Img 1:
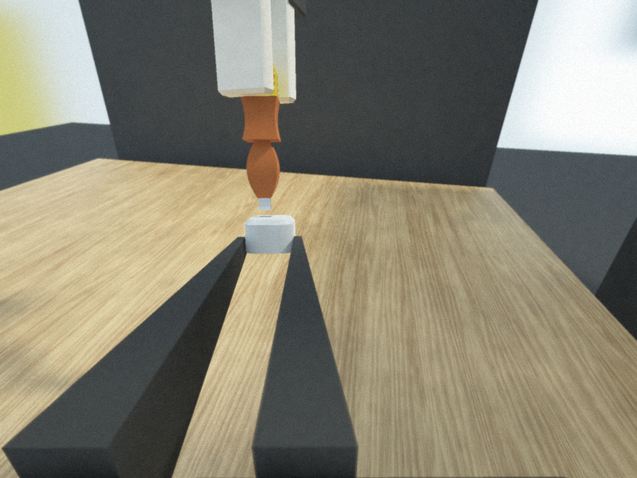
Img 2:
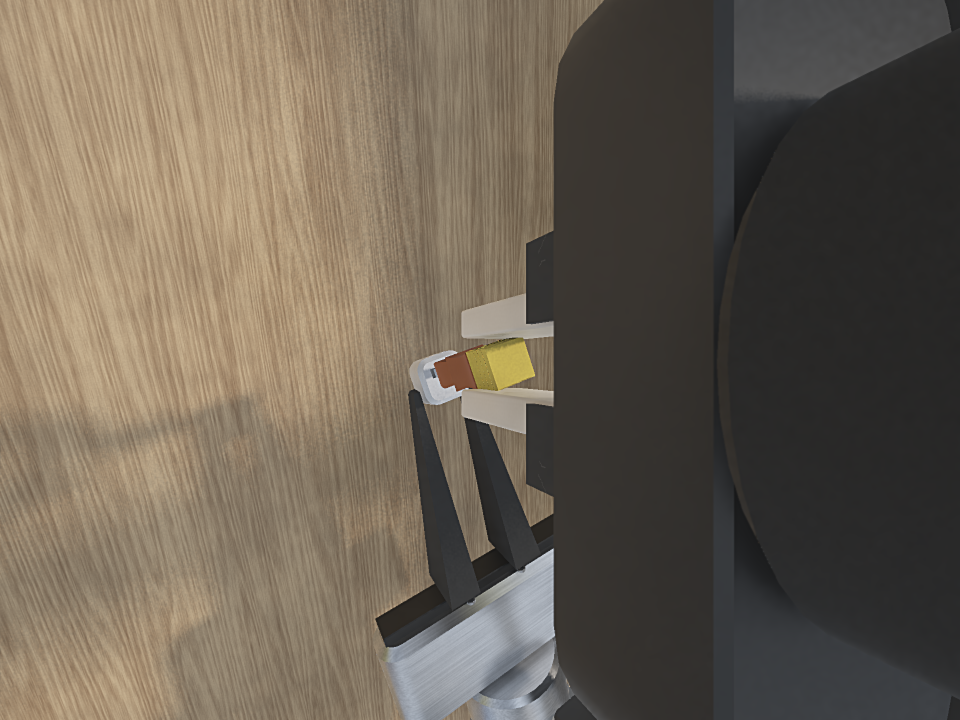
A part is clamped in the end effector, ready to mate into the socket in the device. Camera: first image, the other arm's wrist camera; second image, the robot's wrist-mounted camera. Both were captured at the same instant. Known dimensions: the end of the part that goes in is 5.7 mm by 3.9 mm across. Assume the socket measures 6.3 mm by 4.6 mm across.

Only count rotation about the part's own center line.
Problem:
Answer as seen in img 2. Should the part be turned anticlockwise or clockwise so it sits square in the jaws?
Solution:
clockwise
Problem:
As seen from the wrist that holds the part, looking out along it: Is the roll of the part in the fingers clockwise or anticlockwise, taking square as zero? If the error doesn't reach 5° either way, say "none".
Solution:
anticlockwise
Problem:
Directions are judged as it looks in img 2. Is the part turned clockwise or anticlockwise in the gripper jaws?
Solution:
anticlockwise
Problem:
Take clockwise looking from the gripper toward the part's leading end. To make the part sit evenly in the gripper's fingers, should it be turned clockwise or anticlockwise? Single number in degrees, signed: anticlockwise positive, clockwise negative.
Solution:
-19
